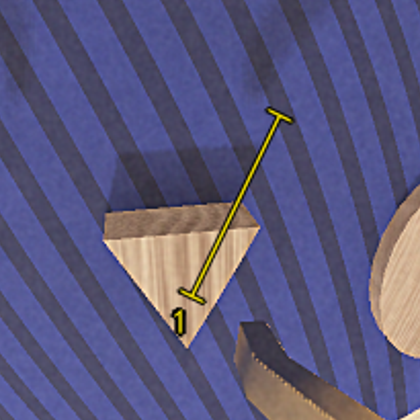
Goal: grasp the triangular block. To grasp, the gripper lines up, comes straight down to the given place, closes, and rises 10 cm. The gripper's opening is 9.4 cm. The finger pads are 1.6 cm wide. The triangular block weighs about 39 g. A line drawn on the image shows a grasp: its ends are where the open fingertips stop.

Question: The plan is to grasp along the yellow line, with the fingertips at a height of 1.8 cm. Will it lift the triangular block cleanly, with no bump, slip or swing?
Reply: No
